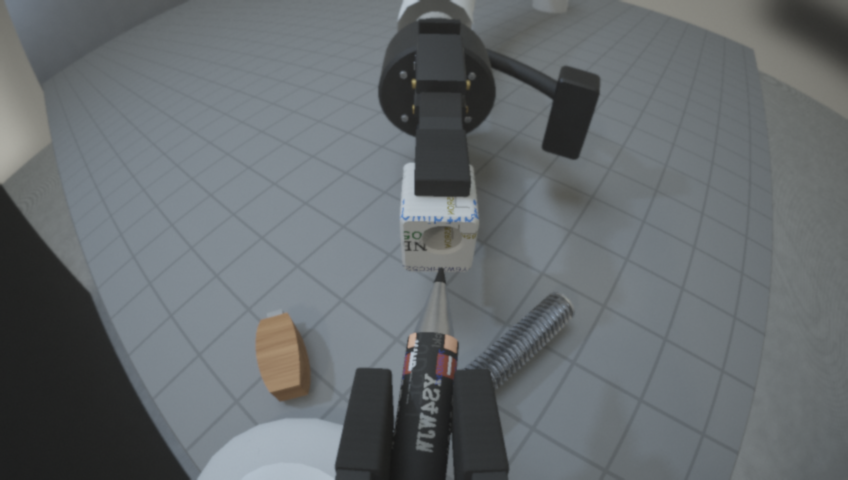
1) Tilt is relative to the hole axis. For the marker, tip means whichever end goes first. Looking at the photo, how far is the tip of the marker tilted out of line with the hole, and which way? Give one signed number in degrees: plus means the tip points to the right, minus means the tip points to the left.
6°

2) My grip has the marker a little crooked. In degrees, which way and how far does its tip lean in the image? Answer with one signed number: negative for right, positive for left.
-6°

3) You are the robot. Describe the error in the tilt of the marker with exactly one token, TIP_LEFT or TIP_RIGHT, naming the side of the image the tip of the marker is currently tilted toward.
TIP_RIGHT

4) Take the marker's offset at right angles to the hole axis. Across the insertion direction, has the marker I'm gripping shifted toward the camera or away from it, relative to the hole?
It has shifted toward the camera.
